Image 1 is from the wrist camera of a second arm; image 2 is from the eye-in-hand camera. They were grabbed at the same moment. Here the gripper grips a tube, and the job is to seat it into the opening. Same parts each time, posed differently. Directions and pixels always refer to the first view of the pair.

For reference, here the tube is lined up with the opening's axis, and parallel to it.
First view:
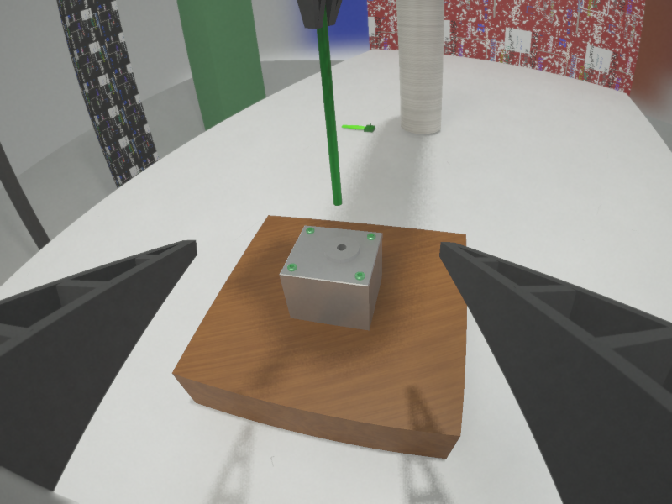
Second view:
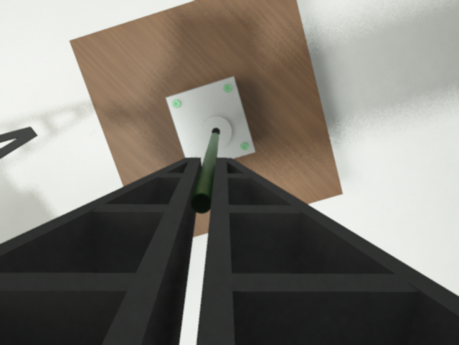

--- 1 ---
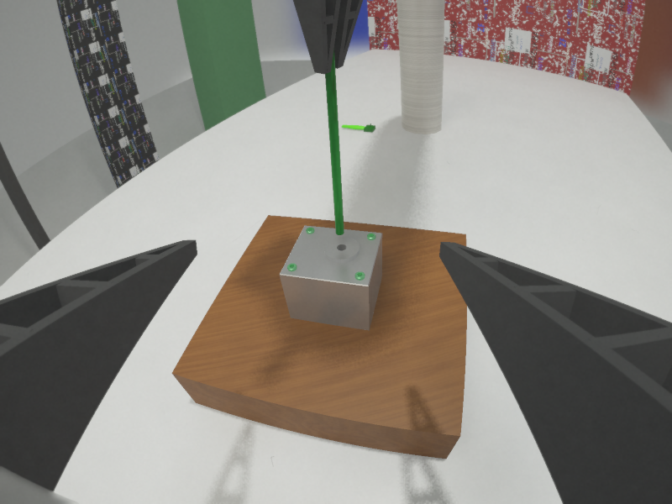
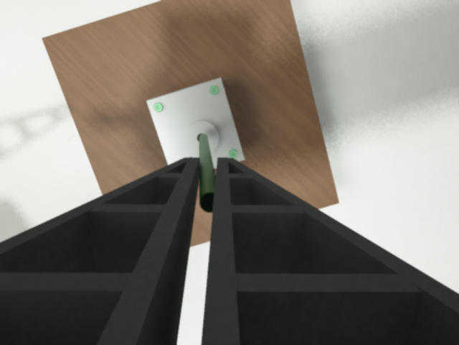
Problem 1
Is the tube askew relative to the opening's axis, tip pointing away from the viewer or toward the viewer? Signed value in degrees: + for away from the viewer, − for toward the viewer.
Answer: -2.3
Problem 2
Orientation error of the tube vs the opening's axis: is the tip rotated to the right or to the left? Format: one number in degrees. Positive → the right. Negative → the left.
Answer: -1.3
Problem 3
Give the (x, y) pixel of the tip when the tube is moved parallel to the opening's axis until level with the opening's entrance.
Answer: (341, 245)
